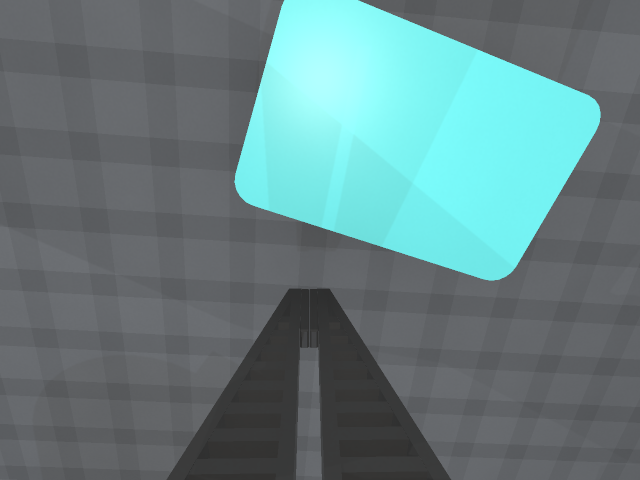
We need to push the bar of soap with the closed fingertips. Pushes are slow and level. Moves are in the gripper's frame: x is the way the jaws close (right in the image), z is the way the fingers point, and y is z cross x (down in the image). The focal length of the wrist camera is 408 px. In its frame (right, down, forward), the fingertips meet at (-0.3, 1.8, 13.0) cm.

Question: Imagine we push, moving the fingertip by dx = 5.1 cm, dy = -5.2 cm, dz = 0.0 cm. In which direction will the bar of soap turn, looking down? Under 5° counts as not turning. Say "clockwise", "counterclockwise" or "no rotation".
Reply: counterclockwise
